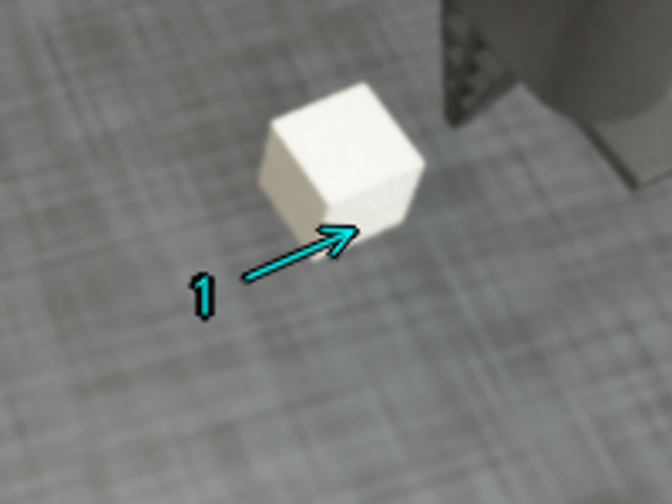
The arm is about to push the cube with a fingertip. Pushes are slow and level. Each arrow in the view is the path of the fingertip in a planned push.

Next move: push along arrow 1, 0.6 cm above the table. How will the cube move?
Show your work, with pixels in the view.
The push goes from (246, 278) to (352, 231).
In the view, it goes mostly right.
The center of mass is at (338, 172). Projected to the push's height, it's at (332, 189).
The push's line passes below the center of mass.
Pushing right, below the center of mass, turns it counterclockwise.
Answer: It slides, and turns counterclockwise by about 25° (seen from above).
